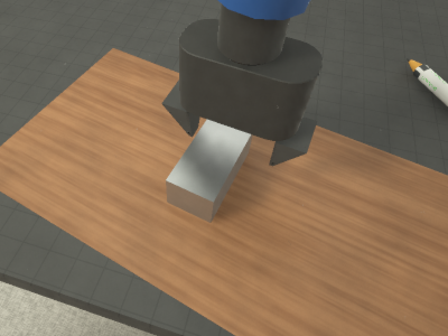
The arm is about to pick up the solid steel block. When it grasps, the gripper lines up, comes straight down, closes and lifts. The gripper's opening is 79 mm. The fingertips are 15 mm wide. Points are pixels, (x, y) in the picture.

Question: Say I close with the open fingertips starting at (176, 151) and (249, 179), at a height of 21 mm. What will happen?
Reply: It's held firmly, and lifts cleanly.
